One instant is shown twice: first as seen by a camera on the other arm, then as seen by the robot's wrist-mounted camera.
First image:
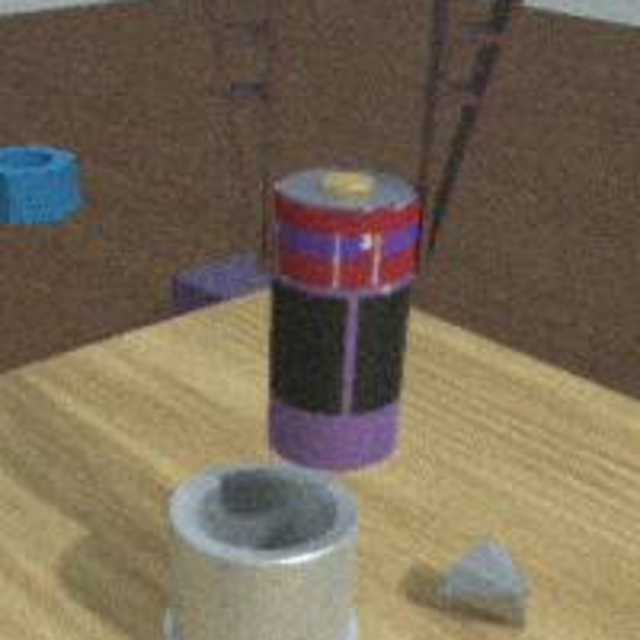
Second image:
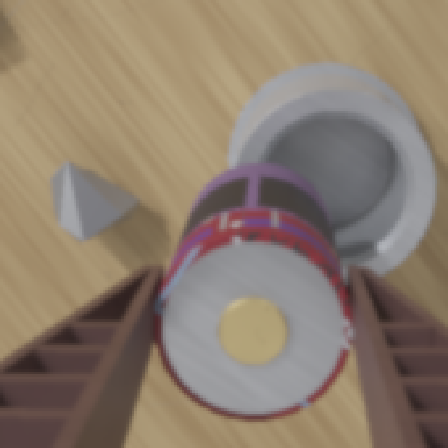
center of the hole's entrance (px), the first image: [263, 507]
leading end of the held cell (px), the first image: [331, 440]
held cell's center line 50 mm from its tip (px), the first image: [346, 187]
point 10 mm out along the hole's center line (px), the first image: [263, 464]
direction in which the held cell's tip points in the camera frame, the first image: [-0.01, 0.79, 0.61]
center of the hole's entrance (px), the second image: [333, 190]
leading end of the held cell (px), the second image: [259, 233]
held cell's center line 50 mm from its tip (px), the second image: [253, 329]
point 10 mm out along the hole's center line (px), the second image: [337, 202]
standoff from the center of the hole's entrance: 12 mm
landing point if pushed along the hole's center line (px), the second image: [260, 217]
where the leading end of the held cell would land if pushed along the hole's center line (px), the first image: [328, 492]
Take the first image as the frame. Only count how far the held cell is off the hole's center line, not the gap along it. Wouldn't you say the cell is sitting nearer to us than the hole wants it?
No
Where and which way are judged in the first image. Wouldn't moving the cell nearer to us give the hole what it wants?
Yes
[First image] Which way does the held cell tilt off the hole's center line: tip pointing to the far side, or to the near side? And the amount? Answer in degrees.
0°
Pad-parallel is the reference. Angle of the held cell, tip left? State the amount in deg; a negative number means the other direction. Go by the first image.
0
